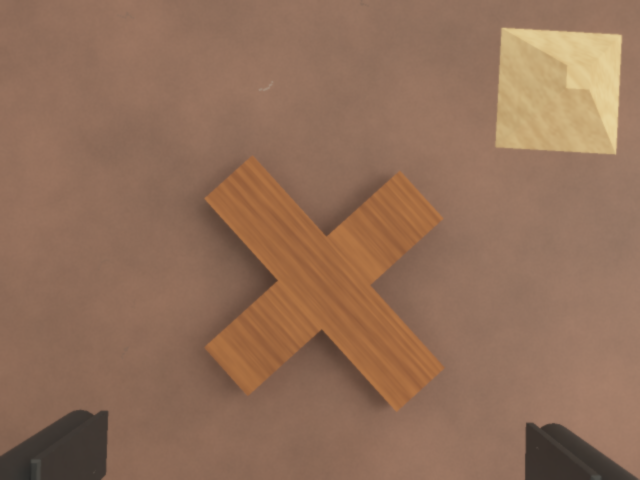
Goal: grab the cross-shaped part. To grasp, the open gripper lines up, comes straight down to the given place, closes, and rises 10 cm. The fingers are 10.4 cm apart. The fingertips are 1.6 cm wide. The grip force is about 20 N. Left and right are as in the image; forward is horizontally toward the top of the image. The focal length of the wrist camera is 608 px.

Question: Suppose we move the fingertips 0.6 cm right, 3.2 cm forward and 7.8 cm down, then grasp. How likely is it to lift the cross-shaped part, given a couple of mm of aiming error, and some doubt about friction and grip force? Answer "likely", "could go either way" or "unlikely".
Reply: likely

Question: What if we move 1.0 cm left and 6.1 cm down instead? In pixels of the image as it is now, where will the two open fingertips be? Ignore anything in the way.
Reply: (142, 388) and (438, 396)

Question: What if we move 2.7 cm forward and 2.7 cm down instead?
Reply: (140, 321) and (493, 330)

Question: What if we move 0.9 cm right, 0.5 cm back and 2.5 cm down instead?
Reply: (168, 433) and (527, 443)
